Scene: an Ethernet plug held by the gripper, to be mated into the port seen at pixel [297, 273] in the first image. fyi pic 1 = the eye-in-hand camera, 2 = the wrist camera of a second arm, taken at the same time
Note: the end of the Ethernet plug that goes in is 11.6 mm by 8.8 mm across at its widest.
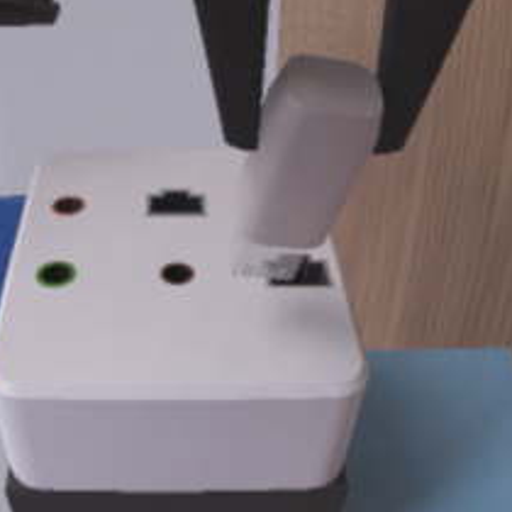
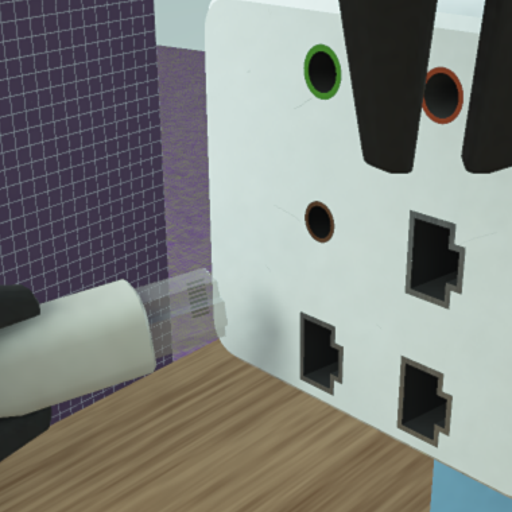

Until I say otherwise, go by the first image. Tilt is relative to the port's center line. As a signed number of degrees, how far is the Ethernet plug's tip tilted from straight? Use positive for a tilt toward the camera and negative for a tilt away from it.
-15°
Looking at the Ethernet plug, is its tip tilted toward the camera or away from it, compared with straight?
away
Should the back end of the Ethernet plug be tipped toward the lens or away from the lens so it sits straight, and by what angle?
Away from the lens, 15°
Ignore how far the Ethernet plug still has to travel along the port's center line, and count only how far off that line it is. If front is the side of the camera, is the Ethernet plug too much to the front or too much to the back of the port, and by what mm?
Too much to the front, 15.0 mm.
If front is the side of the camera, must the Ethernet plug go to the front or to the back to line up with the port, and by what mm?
To the back, 15.0 mm.
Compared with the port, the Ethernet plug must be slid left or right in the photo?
Right
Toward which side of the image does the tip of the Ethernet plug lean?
Left
